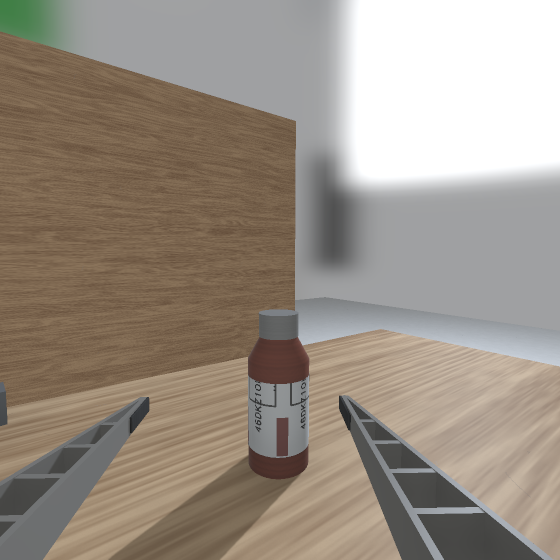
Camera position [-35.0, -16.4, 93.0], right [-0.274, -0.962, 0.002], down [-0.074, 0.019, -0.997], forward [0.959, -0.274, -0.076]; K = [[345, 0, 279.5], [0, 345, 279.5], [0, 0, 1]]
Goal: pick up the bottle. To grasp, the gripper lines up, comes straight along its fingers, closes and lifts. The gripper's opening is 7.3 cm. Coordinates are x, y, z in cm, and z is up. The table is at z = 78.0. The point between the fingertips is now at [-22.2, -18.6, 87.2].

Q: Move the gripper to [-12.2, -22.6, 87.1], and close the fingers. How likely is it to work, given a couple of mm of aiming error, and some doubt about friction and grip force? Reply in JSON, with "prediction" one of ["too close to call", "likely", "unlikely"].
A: {"prediction": "too close to call"}

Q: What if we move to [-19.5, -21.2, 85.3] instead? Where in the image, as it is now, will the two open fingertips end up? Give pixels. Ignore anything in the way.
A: [212, 412] and [362, 411]

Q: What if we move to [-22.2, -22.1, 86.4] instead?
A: [240, 413] and [415, 411]

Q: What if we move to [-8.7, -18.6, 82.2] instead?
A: [166, 394] and [261, 393]

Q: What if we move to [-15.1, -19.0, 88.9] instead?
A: [165, 322] and [291, 322]

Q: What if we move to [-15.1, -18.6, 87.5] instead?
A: [160, 347] and [286, 346]

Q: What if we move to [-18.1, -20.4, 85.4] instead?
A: [194, 401] and [335, 400]

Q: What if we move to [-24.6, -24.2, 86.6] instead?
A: [308, 430] and [506, 428]

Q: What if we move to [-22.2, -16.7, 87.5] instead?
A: [93, 401] and [291, 399]
